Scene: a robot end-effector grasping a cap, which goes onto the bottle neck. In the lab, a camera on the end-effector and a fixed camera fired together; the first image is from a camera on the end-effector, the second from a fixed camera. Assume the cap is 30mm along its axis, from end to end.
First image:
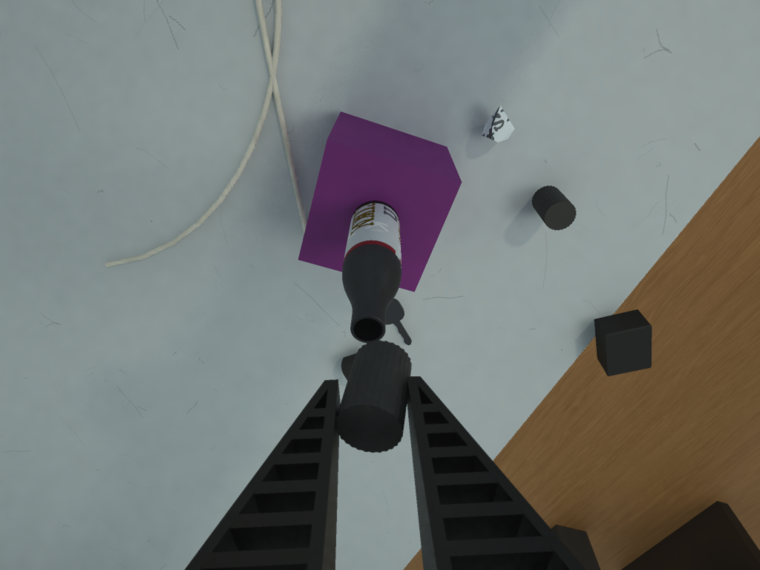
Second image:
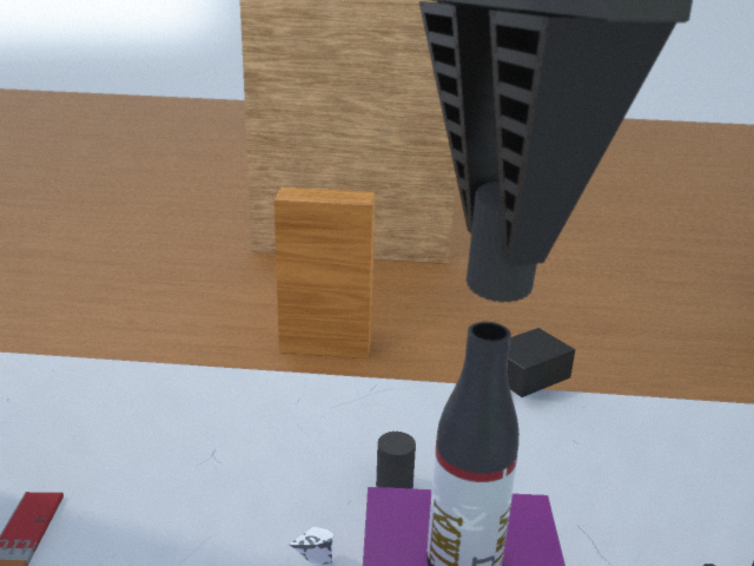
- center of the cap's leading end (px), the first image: [383, 363]
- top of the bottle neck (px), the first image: [367, 329]
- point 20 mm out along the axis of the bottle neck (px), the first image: [365, 367]
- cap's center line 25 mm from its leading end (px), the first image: [371, 417]
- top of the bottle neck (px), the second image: [489, 331]
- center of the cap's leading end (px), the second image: [499, 283]
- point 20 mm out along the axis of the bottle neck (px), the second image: [495, 272]
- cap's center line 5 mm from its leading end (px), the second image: [501, 269]
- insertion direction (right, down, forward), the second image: [-0.03, 0.90, 0.44]
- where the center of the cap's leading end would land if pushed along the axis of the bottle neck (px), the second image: [495, 321]
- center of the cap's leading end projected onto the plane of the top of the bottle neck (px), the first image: [383, 339]
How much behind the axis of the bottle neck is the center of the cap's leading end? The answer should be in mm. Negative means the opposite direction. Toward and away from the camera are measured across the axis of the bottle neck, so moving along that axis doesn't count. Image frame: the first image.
+4
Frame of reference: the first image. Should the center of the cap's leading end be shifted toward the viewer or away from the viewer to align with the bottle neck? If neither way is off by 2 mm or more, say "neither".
toward
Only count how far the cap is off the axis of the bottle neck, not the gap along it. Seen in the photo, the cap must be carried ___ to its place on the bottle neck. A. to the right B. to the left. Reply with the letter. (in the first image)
B
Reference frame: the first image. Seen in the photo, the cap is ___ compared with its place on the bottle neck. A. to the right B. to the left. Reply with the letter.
A
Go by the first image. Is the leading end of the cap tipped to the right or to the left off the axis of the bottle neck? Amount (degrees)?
right, 7.5°
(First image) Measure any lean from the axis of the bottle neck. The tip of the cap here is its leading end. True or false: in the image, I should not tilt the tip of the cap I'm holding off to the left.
False
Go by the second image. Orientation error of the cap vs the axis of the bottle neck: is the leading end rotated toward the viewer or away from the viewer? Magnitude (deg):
away, 7.6°
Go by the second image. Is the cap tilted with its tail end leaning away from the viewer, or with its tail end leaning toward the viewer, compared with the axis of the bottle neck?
toward
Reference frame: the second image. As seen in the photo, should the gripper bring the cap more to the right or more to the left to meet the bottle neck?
It should bring it more to the left.
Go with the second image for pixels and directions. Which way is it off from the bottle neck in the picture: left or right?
Right
